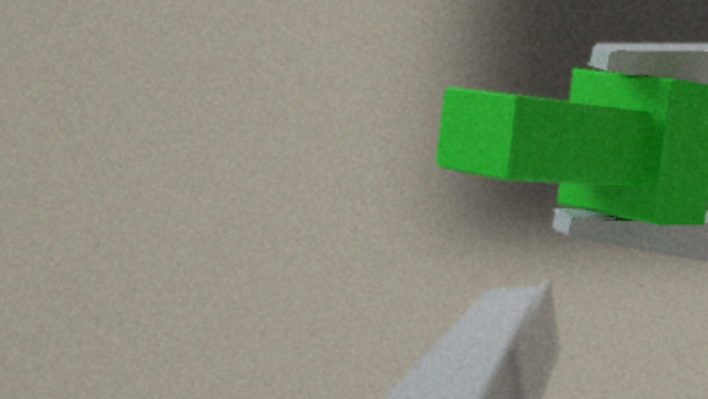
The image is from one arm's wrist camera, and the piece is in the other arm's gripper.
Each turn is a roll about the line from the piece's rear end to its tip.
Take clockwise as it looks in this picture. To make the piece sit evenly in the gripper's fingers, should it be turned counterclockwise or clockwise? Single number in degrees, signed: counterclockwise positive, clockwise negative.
-9

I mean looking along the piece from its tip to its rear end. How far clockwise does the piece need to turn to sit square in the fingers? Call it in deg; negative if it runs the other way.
9

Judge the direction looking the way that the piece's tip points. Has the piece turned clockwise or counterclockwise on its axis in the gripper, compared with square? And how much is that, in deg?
9° clockwise

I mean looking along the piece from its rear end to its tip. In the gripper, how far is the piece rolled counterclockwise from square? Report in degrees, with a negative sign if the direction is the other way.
-9
